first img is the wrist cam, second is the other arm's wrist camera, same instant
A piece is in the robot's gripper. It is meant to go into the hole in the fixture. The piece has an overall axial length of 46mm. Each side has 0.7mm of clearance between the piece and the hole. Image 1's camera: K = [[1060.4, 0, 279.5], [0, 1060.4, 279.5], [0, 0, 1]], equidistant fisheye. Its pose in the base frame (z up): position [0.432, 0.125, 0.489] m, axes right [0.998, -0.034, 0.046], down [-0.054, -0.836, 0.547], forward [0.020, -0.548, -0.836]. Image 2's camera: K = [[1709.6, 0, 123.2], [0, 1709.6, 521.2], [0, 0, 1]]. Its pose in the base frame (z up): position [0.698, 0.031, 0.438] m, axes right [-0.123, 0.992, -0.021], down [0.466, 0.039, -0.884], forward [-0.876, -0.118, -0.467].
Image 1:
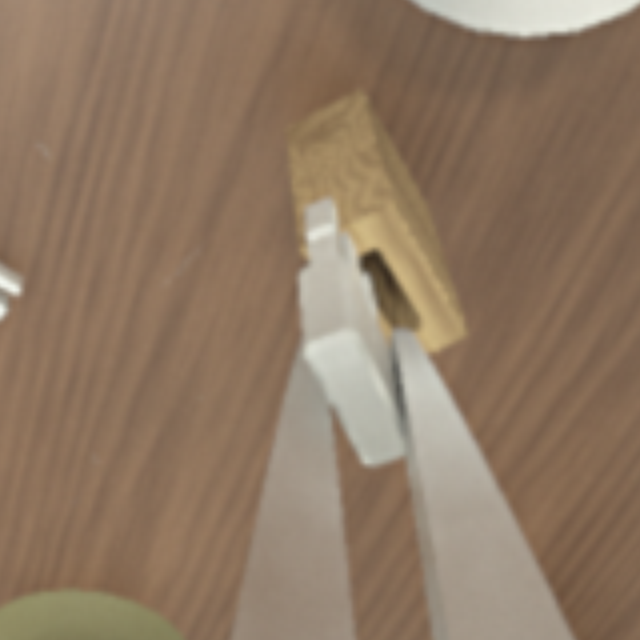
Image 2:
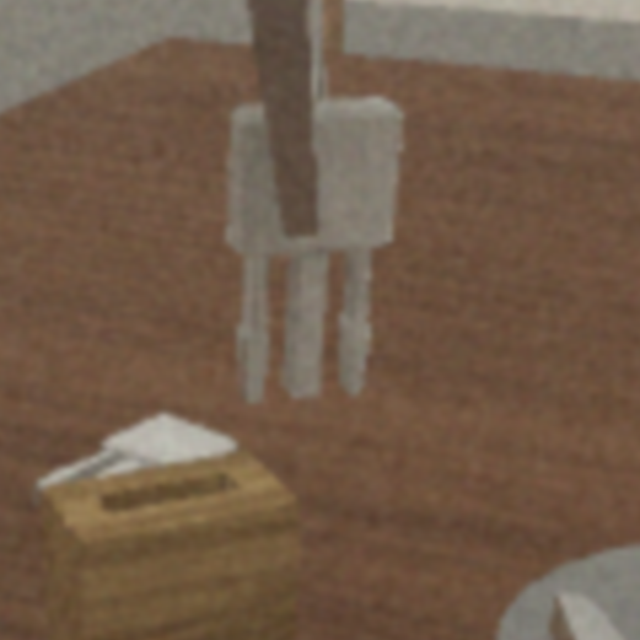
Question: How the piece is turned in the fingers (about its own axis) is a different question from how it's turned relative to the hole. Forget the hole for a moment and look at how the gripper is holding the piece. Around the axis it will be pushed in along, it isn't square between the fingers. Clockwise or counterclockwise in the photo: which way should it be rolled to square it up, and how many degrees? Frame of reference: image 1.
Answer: clockwise, 24 degrees

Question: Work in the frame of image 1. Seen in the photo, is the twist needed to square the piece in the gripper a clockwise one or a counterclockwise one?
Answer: It's a clockwise twist.

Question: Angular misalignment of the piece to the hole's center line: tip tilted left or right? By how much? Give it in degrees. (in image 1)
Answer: right, 1°

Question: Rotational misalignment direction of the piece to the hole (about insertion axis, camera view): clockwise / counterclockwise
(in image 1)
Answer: clockwise

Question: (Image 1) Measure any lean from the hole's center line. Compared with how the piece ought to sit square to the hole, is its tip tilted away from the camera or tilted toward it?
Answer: Away from the camera

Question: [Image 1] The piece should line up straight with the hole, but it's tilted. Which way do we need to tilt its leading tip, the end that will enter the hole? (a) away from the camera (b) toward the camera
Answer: b

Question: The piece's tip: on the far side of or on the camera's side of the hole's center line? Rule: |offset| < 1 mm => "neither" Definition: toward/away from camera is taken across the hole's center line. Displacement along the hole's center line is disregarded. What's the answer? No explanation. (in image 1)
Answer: camera's side

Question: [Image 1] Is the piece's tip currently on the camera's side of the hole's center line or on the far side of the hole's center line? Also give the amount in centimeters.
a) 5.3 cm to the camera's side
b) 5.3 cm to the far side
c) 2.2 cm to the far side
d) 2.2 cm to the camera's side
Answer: d
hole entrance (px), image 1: [388, 294]
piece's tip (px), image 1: [338, 245]
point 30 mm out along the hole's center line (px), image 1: [410, 389]
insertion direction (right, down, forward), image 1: [-0.05, -0.55, 0.84]
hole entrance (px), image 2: [168, 492]
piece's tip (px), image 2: [300, 393]
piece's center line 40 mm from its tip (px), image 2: [315, 144]
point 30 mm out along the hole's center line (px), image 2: [166, 314]
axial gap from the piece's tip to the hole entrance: 1.3 cm
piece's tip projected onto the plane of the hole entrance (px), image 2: [298, 466]
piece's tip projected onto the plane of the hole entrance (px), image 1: [331, 209]

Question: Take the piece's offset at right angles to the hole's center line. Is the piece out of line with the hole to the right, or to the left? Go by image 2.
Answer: right

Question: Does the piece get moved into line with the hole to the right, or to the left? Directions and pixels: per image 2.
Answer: left

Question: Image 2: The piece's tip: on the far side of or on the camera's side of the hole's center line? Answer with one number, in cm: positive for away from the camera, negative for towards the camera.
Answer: +1.0

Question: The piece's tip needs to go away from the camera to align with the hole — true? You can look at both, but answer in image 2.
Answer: no
